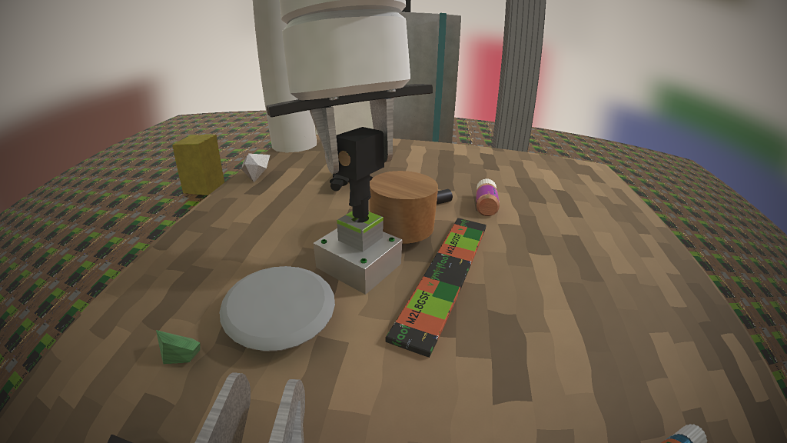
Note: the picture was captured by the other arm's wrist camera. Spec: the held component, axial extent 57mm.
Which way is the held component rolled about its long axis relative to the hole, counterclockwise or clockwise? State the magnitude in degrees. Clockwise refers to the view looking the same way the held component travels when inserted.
Unclear from this view: probably between 19 degrees clockwise and 10 degrees counterclockwise. A closer look or another angle would help.
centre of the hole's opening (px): (360, 218)
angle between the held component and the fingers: 7 degrees
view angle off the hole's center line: 60 degrees
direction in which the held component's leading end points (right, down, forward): [-0.02, 0.86, 0.51]
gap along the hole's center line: 2.7 mm
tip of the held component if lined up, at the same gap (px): (360, 214)
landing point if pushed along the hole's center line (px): (360, 218)
